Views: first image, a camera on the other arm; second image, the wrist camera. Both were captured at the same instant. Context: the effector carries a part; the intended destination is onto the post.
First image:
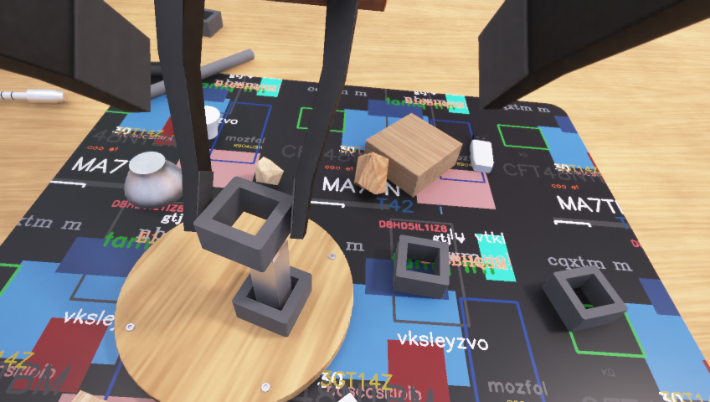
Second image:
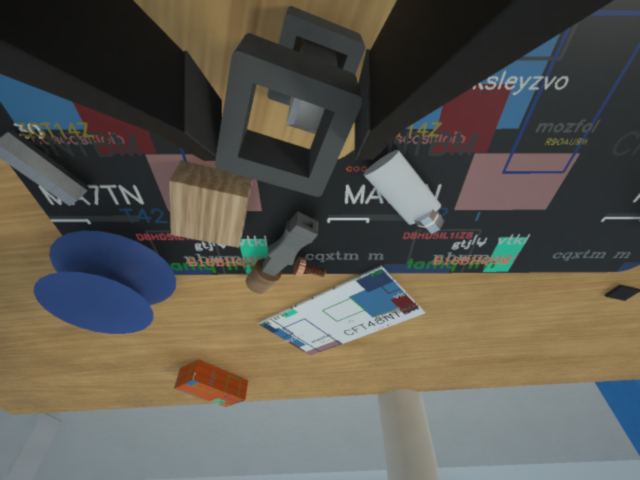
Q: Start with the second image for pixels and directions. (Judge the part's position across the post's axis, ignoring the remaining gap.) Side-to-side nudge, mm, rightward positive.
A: 7.7 mm
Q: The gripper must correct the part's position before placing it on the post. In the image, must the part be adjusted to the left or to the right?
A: To the right
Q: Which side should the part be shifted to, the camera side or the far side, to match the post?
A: The far side, 1.9 mm.
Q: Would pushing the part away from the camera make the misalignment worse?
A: No
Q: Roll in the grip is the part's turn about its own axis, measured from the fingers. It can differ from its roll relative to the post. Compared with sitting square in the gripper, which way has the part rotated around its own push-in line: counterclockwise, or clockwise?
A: It has rotated clockwise, by 20 degrees.
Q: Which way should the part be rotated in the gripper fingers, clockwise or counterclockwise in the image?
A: Counterclockwise
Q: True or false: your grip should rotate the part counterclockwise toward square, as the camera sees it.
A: True
